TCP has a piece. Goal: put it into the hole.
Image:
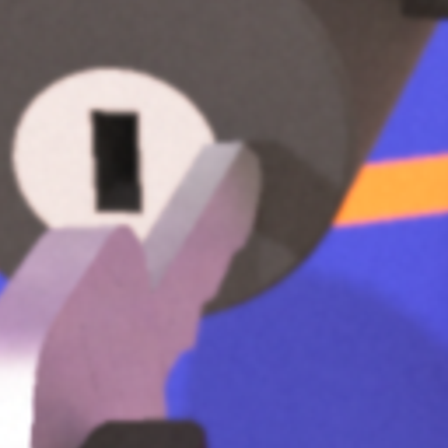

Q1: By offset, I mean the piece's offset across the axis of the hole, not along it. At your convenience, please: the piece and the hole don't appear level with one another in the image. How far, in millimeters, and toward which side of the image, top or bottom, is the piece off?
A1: Toward the bottom, 0.8 mm

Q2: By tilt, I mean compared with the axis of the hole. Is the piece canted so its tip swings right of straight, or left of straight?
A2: Left

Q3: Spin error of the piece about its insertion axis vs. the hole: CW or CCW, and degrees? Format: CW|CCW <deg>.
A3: CCW 4

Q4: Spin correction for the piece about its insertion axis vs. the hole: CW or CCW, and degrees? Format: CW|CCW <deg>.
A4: CW 4

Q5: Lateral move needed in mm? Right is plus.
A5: -7.6 mm
